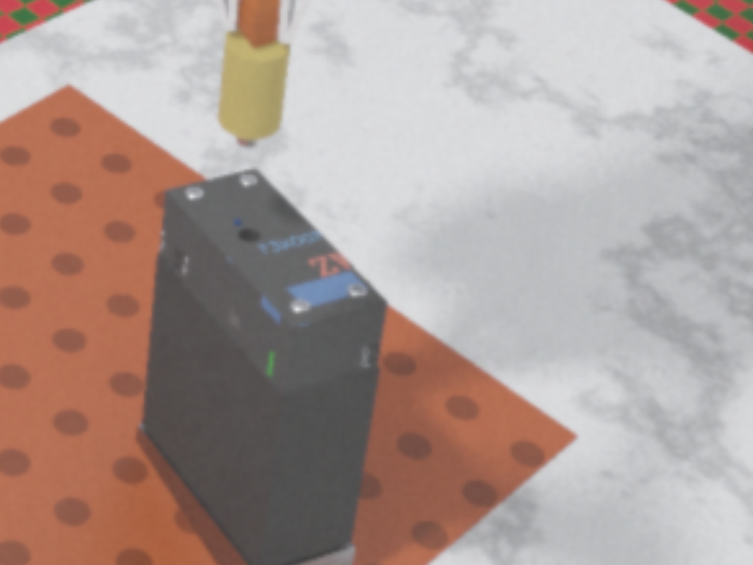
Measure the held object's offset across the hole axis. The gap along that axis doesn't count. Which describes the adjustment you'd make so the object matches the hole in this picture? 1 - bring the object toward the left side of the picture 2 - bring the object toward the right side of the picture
2
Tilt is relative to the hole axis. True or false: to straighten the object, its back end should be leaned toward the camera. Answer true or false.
false
